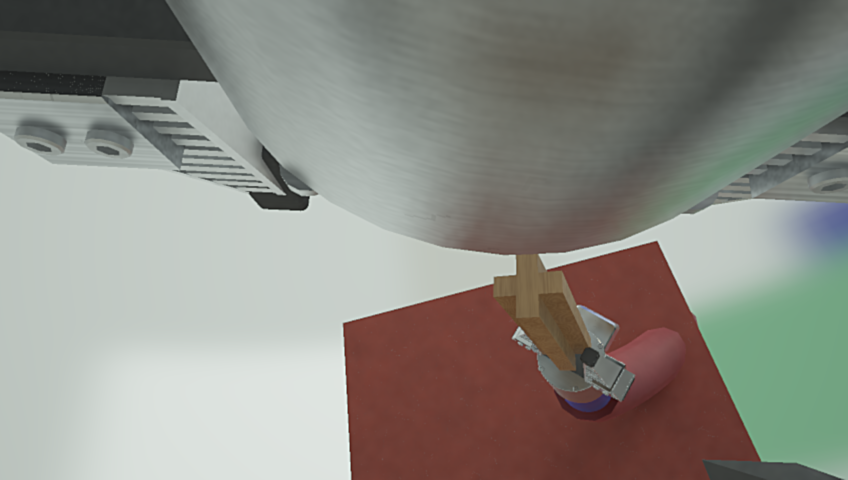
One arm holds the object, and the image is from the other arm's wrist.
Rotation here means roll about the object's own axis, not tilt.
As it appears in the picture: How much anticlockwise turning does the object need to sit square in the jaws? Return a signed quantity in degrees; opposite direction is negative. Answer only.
-31
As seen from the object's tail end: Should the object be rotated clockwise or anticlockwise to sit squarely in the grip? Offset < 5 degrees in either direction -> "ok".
Anticlockwise
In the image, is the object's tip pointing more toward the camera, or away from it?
Toward
